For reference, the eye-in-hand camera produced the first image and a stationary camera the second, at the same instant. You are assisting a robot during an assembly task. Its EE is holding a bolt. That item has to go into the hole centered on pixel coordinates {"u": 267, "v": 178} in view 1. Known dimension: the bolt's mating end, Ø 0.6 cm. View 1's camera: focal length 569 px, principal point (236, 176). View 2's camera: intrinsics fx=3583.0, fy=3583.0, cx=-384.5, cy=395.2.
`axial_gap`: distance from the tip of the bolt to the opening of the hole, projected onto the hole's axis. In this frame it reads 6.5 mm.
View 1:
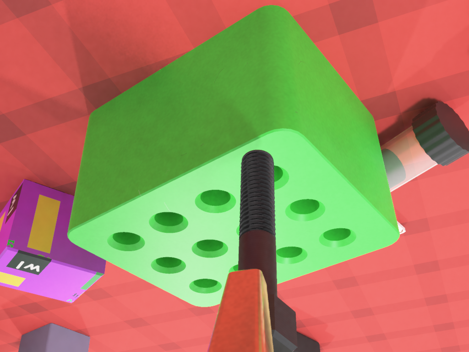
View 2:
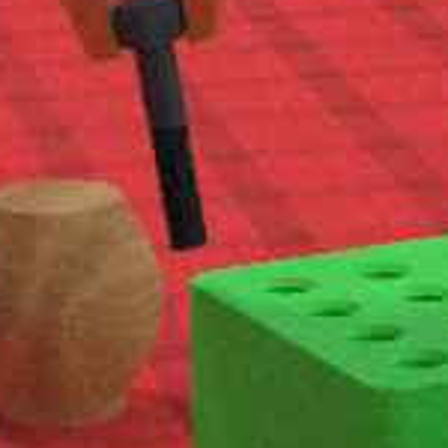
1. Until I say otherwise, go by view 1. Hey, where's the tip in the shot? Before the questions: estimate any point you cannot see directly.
(257, 160)
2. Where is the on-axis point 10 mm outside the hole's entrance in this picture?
(270, 219)
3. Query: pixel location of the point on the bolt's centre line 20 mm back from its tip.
(257, 249)
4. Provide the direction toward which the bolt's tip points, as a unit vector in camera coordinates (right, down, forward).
[0.03, -0.70, 0.71]
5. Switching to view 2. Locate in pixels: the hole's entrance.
(287, 285)
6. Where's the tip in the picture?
(189, 244)
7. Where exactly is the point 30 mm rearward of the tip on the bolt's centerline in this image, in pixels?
(154, 48)
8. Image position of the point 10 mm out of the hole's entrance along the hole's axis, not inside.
(286, 219)
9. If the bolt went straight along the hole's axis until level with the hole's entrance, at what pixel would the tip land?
(190, 287)
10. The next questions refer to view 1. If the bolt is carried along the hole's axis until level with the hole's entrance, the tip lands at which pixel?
(256, 133)
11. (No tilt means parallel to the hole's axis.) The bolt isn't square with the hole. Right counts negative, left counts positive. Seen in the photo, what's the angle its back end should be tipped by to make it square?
-2°
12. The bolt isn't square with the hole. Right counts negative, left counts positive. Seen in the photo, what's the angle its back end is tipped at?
2°
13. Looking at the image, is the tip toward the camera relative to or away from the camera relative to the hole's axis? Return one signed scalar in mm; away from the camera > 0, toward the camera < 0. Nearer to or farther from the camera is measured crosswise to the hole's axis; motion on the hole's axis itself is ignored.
-14.0
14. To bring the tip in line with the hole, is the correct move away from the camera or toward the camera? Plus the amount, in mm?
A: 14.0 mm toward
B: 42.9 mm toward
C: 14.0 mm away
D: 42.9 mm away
C
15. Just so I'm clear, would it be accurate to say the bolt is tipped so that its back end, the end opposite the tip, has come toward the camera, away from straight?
Yes
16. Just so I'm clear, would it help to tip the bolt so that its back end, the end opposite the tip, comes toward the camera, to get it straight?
No
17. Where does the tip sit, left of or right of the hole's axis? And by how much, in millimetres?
left, 1.7 mm
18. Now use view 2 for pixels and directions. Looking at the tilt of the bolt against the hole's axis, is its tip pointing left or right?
right
